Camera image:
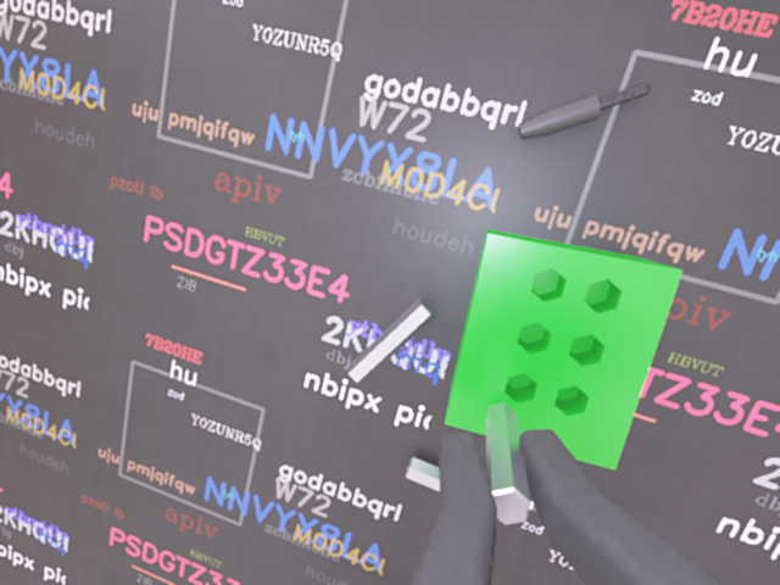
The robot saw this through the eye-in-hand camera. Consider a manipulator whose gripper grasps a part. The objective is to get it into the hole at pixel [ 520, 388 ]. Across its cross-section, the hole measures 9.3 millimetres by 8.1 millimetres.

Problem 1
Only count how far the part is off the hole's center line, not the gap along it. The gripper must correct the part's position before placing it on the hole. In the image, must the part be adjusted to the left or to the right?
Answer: To the right
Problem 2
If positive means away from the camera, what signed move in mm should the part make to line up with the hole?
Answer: -6.3 mm
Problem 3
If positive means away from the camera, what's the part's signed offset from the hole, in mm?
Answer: +6.3 mm
